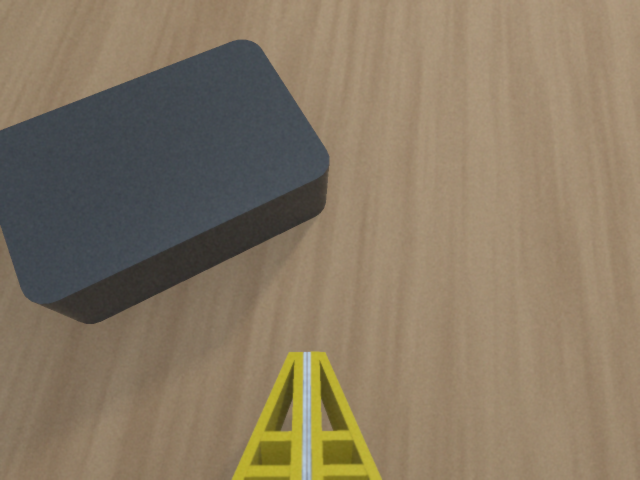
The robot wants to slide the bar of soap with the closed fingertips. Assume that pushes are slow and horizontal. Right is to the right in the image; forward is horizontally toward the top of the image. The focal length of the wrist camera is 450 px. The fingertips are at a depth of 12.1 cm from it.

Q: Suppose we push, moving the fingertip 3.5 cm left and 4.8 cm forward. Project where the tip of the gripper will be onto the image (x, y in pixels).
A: (194, 206)

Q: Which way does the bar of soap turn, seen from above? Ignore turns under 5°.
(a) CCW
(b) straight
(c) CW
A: b

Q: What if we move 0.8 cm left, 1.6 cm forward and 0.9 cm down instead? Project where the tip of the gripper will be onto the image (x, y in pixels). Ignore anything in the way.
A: (282, 317)

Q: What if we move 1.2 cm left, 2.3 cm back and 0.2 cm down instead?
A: (259, 464)
